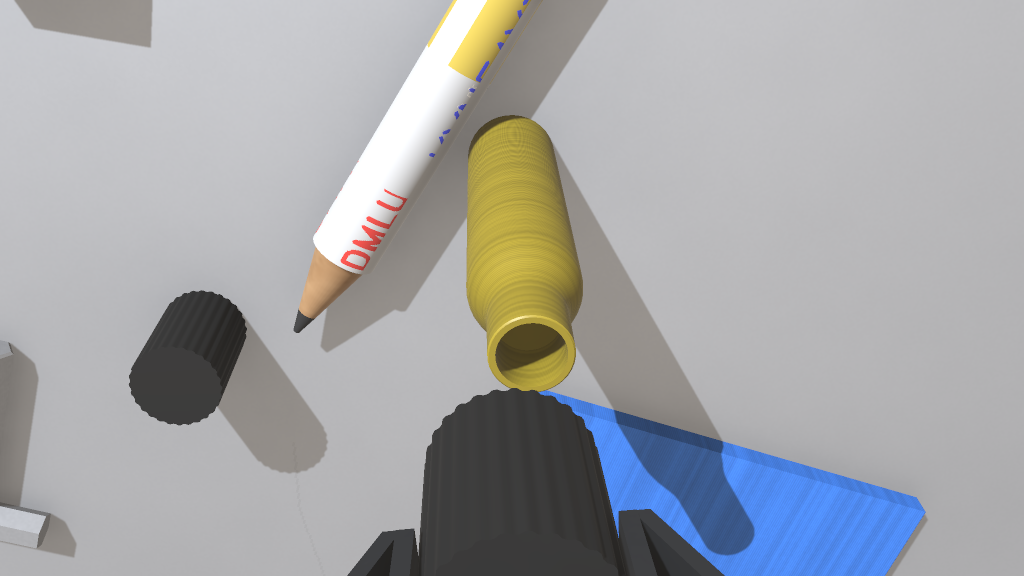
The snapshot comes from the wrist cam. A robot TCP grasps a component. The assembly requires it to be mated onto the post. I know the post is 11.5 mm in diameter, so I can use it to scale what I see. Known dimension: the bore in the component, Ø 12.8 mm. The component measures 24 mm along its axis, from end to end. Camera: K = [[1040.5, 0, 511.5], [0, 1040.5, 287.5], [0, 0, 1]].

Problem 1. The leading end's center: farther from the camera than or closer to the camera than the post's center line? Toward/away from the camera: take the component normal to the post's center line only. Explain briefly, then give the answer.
Leading end at (512, 466), post at (531, 355)
Gap along the axis ≈ 30.5 mm
Pushed straight on, it lands at (504, 325)
Its miss has a component of 32.1 px closer to the camera
Scale that way ≈ 6.87 px/mm
Offset = 32.1 / 6.87 = 4.7 mm
=> Closer
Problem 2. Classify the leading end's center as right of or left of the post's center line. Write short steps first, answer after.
Leading end at (512, 466), post at (531, 355)
Gap along the axis ≈ 30.5 mm
Pushed straight on, it lands at (504, 325)
Its miss has a component of 25.2 px left
Scale that way ≈ 7.82 px/mm
Offset = 25.2 / 7.82 = 3.2 mm
=> Left
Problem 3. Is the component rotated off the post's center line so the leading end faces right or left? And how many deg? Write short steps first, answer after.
Leading end at (512, 466)
10 mm back along its center line: (516, 522)
If it were straight, that would be at (515, 530)
The difference has a component of 1.7 px right
At about 10.9 px/mm, that's 1.7 / 10.9 = 0.2 mm
Its rear end leans asin(0.2 / 10) = 1° that way, so its leading end points left
=> Left, 1°
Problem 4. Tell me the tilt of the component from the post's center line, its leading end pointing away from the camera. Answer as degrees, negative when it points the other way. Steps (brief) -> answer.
Leading end at (512, 466)
10 mm back along its center line: (516, 522)
If it were straight, that would be at (515, 530)
The difference has a component of 6.9 px closer to the camera
At about 8.74 px/mm, that's 6.9 / 8.74 = 0.8 mm
Its rear end leans asin(0.8 / 10) = 5° that way, so its leading end points farther from the camera
=> 5
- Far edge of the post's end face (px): (534, 393)
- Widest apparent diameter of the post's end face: 89 px
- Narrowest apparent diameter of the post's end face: 77 px
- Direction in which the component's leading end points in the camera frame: [-0.04, -0.36, 0.93]
